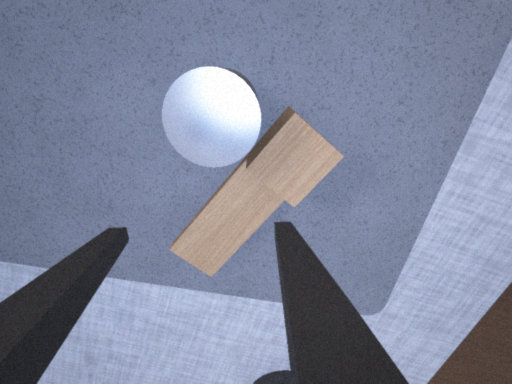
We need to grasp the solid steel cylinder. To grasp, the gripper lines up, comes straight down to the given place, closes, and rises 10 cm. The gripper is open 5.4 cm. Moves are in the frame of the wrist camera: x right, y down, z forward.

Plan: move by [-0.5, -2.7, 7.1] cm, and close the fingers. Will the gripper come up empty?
Yes

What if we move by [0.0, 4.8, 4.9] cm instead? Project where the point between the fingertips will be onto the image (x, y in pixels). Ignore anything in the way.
[217, 309]

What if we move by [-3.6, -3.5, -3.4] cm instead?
[33, 111]
